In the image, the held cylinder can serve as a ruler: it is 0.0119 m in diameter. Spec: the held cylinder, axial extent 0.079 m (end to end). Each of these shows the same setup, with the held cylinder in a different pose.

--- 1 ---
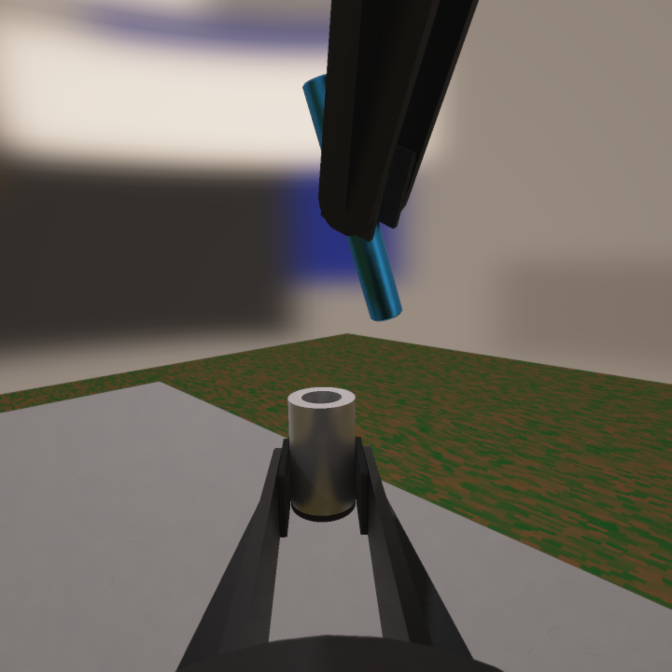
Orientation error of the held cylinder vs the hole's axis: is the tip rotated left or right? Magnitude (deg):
Right, 16°
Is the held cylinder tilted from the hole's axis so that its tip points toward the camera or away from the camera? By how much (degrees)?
Away, 11°
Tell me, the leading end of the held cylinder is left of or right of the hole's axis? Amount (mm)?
Right, 22.5 mm
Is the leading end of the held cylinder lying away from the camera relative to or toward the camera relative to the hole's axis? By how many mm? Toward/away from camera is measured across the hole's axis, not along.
Away, 18.6 mm
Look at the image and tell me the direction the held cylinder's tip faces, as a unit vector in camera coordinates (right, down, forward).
[0.29, 0.90, 0.33]

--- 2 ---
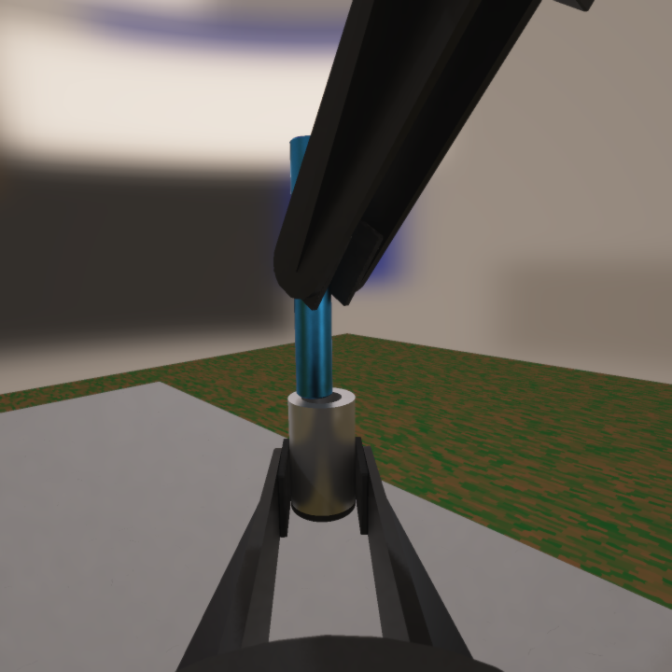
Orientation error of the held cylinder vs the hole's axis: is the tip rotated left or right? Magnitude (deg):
0°
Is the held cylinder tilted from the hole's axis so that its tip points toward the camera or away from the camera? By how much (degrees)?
0°
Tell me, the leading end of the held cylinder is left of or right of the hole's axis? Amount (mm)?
Left, 2.3 mm
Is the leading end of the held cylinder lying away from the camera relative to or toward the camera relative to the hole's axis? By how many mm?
Toward, 1.4 mm
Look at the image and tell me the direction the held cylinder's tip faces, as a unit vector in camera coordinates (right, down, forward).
[0.01, 0.98, 0.18]

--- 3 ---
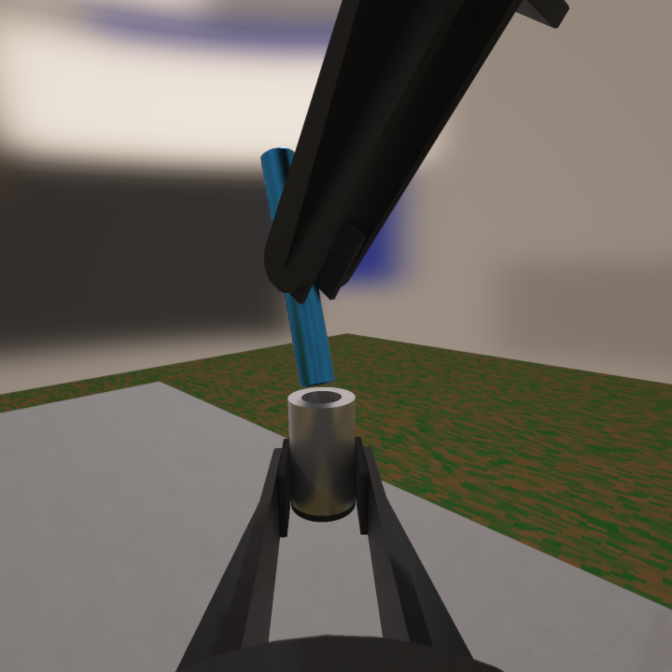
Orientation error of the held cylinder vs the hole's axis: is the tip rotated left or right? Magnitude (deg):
Right, 9°
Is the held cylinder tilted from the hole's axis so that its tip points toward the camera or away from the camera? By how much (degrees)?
Toward, 12°
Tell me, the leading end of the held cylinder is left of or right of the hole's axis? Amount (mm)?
Left, 1.2 mm
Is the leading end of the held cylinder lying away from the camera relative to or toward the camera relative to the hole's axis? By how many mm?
Away, 2.2 mm
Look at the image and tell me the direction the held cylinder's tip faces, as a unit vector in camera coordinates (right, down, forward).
[0.17, 0.98, -0.02]

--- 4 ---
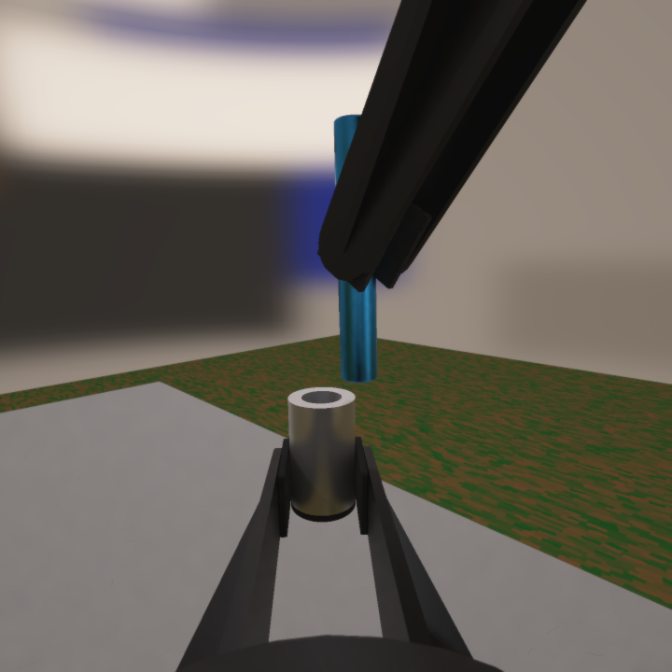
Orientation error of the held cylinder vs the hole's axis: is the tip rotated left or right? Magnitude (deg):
Right, 1°
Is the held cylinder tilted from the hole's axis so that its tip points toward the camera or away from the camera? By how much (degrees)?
Away, 1°
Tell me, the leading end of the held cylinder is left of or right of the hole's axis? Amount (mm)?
Right, 12.4 mm
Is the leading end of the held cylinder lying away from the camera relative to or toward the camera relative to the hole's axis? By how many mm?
Toward, 1.6 mm
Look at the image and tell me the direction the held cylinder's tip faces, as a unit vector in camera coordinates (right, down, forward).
[0.03, 0.98, 0.19]

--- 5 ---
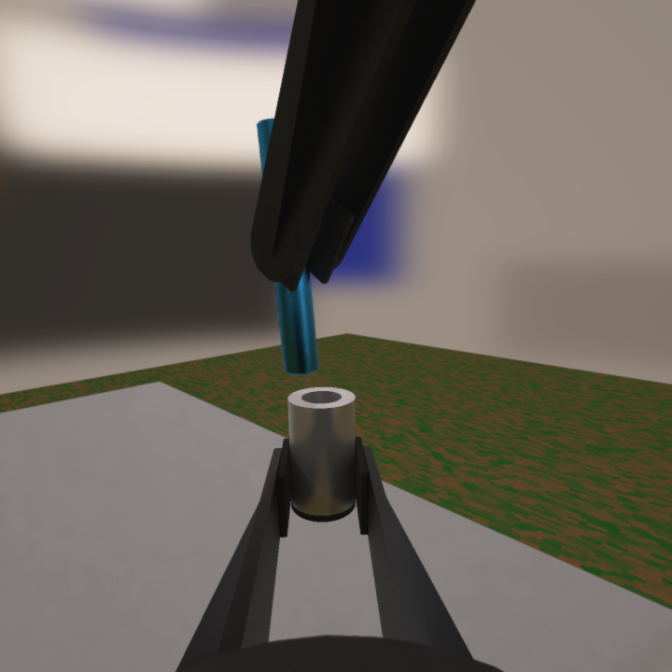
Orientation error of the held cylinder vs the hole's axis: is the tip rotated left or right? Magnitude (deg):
Right, 4°
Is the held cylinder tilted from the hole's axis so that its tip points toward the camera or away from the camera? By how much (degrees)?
Away, 5°
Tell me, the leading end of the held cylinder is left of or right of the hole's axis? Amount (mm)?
Left, 6.5 mm
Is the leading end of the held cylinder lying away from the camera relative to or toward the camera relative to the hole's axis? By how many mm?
Away, 7.3 mm
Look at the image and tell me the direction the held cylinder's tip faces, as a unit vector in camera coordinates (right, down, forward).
[0.08, 0.96, 0.27]

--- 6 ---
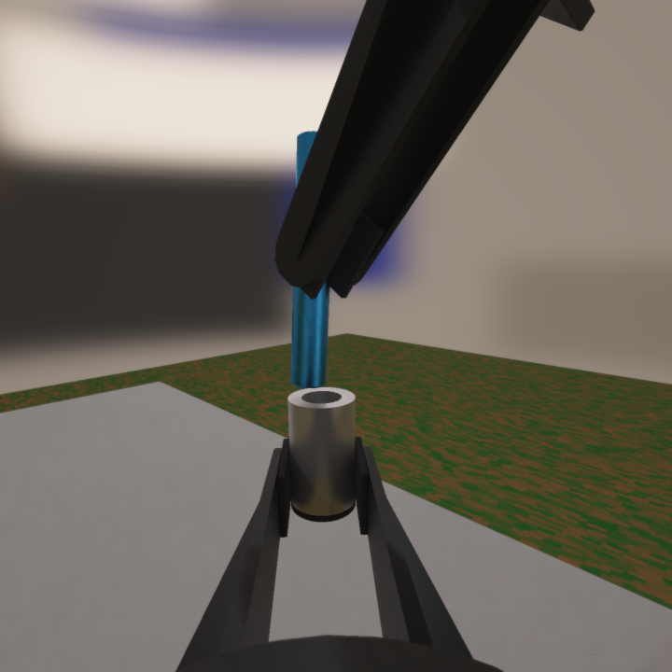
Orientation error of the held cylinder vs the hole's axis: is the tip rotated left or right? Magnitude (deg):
Left, 3°
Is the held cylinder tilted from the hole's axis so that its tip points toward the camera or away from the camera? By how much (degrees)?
Toward, 3°
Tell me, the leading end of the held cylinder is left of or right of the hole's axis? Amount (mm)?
Left, 4.3 mm
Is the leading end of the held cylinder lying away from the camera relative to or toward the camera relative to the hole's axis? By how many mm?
Away, 1.0 mm
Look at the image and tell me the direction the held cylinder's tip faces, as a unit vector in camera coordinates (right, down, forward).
[-0.04, 0.99, 0.13]

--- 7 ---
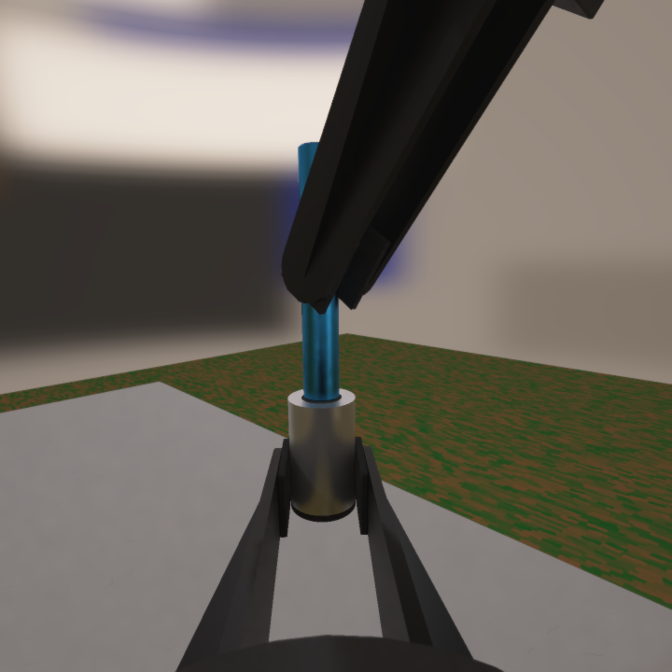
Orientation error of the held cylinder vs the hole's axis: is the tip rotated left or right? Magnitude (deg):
0°
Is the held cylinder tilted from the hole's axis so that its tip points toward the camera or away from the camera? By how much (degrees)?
0°
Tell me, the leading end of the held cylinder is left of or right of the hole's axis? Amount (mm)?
0.0 mm
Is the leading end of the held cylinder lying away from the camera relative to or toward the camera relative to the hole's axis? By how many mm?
0.0 mm
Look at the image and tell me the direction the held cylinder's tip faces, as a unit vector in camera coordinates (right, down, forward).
[0.01, 0.98, 0.18]

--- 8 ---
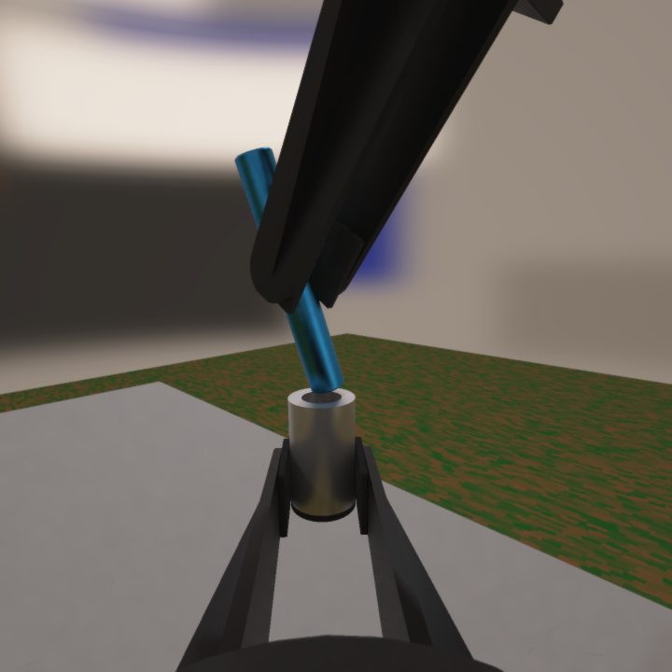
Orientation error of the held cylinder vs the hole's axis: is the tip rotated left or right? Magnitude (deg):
Right, 16°
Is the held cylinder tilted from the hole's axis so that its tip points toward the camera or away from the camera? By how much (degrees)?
Away, 4°
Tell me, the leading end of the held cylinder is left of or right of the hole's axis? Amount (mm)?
Right, 2.3 mm
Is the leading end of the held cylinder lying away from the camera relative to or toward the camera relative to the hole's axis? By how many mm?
Away, 6.0 mm
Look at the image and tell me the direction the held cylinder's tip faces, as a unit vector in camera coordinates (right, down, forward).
[0.29, 0.93, 0.25]
